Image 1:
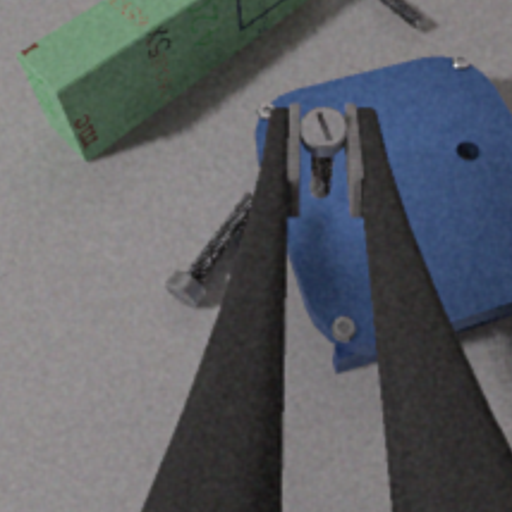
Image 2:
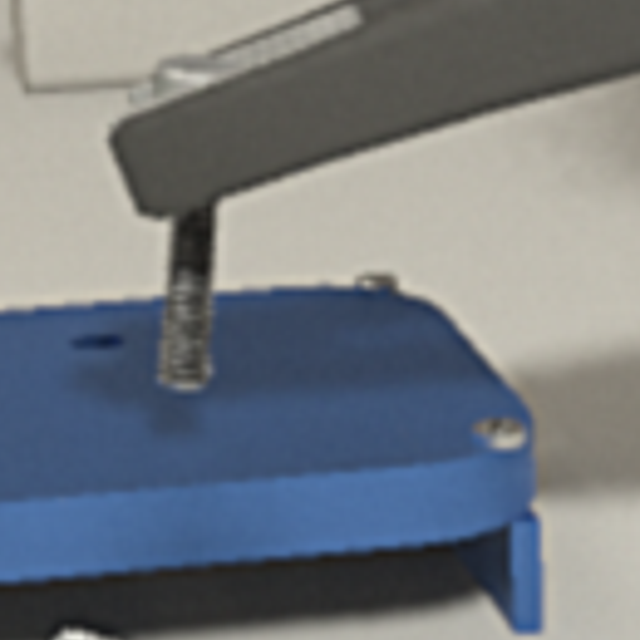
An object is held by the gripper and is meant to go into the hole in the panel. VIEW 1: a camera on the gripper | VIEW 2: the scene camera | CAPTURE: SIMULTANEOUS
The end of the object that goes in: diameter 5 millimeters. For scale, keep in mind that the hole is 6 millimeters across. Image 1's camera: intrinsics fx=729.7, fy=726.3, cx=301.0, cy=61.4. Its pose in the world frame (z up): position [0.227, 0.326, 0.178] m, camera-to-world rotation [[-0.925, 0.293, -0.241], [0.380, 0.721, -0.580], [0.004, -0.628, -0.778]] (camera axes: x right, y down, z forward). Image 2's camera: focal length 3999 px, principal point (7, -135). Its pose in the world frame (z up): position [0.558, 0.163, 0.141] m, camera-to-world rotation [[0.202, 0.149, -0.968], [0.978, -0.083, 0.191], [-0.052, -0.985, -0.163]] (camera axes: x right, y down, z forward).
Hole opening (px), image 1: (467, 151)
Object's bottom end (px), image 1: (320, 189)
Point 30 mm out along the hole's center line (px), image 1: (492, 79)
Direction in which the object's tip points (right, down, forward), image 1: [0.00, 0.54, 0.84]
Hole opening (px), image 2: (97, 342)
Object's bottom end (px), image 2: (183, 382)
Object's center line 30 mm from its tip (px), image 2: (202, 85)
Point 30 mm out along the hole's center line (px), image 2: (83, 70)
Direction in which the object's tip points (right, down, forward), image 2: [-0.05, 0.98, 0.19]
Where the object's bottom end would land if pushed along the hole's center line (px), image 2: (186, 452)
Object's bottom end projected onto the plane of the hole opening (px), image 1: (319, 204)

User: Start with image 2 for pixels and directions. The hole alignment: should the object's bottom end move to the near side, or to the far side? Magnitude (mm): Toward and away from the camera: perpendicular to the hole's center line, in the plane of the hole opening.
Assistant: Far side, 40 mm

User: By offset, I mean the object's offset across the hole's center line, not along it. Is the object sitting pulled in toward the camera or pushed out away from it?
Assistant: Pulled in toward the camera, 40 mm.

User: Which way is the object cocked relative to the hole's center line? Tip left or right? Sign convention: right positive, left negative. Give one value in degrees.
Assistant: -6

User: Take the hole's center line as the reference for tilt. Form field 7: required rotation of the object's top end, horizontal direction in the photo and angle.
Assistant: Left, 6°

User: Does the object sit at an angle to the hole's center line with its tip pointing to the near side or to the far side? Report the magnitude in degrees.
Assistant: Far side, 1°
